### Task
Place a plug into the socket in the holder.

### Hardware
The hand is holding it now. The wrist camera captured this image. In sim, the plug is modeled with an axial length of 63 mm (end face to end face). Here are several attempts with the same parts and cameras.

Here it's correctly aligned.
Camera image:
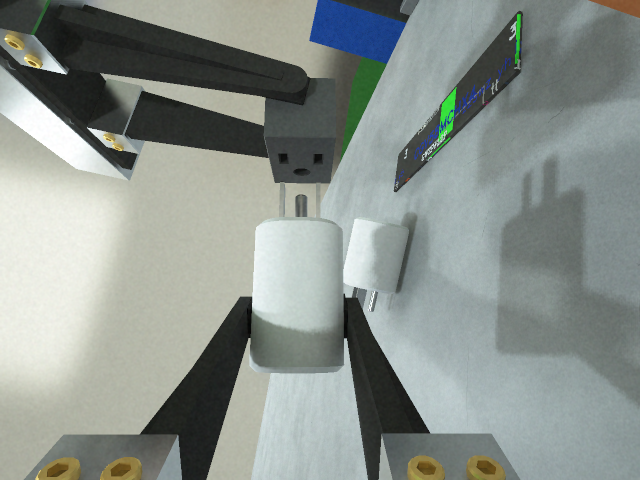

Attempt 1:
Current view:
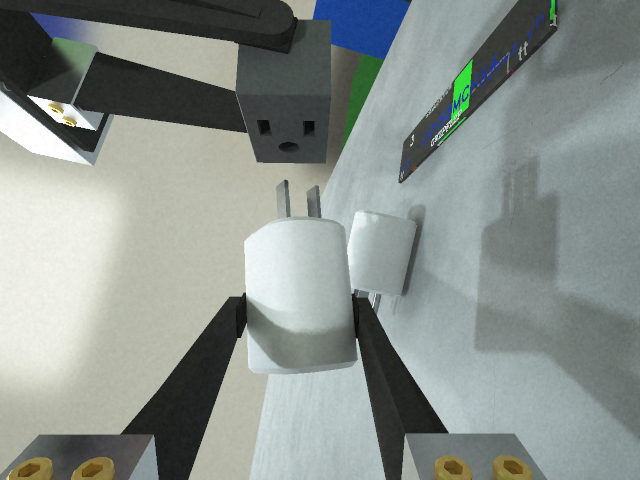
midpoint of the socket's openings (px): (288, 137)
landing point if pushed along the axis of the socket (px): (291, 179)
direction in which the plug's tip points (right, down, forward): [-0.08, -0.97, 0.24]

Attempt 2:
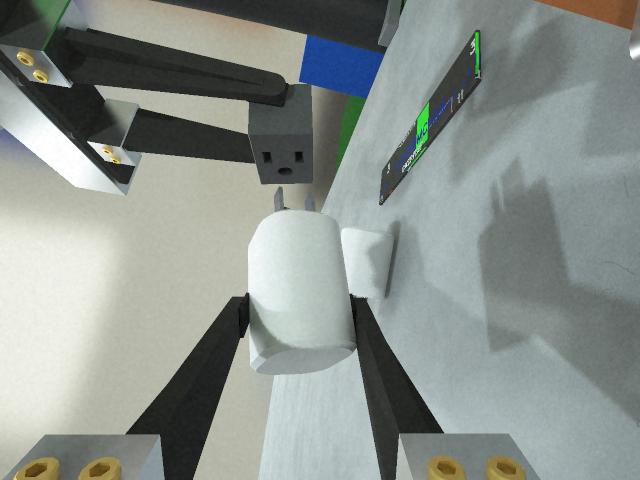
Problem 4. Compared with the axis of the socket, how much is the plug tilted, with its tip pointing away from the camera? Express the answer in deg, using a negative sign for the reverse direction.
10
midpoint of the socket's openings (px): (284, 164)
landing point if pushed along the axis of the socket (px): (289, 164)
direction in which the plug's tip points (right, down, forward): [-0.11, -0.87, 0.48]

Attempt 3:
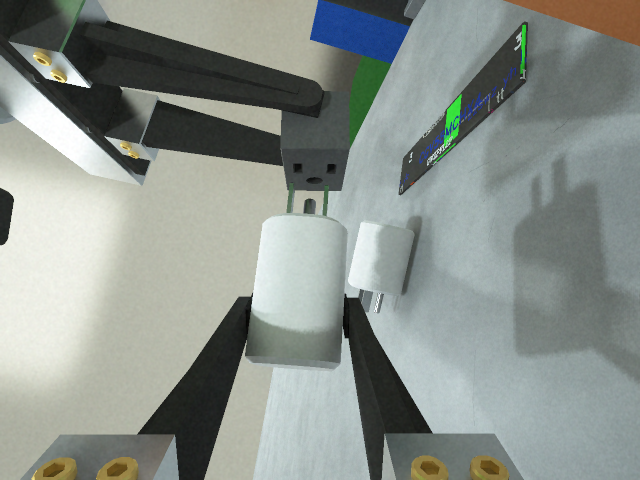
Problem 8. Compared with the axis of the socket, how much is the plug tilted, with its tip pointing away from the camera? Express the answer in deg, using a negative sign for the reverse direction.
6
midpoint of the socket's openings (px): (314, 174)
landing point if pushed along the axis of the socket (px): (310, 173)
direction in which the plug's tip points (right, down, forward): [0.07, -0.94, 0.34]

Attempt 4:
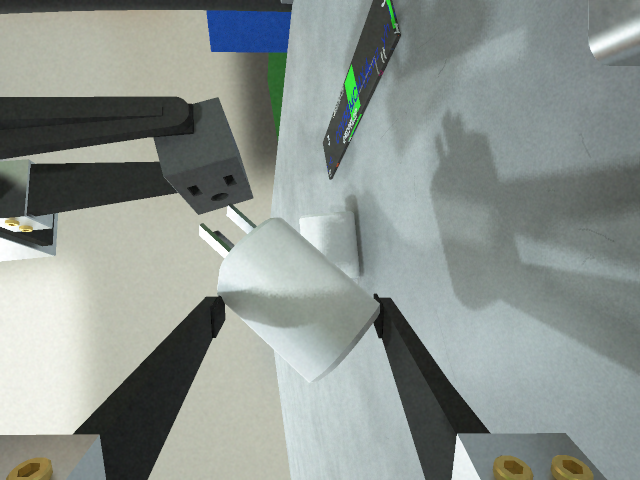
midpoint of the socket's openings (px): (216, 191)
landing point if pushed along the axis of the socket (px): (205, 194)
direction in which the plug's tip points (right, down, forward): [-0.75, -0.65, 0.13]

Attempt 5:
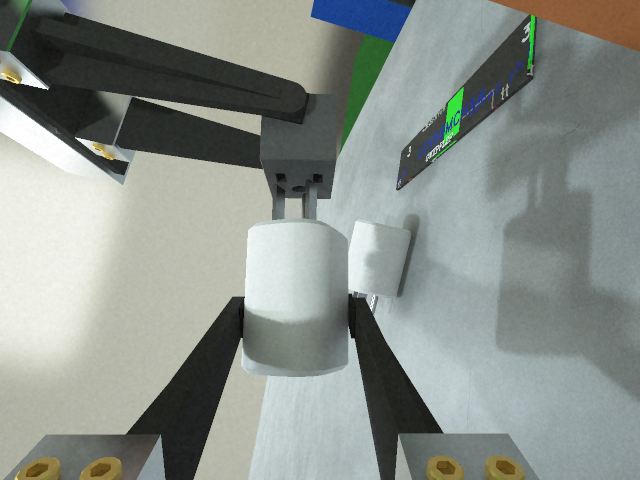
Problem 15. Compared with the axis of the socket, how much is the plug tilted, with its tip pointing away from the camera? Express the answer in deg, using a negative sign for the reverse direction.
0
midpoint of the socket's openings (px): (300, 183)
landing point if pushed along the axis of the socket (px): (301, 186)
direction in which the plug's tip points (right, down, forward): [0.01, -0.98, 0.20]

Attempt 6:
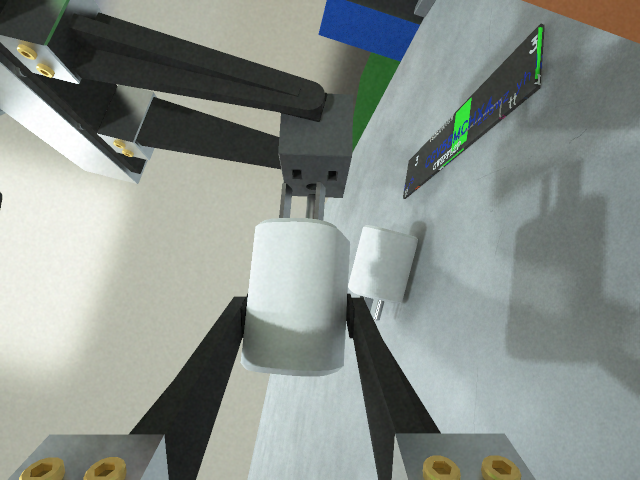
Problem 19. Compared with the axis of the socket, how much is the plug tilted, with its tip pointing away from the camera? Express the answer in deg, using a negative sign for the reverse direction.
-1
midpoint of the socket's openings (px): (314, 180)
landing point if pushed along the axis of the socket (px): (309, 180)
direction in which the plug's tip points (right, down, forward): [0.07, -0.97, 0.22]
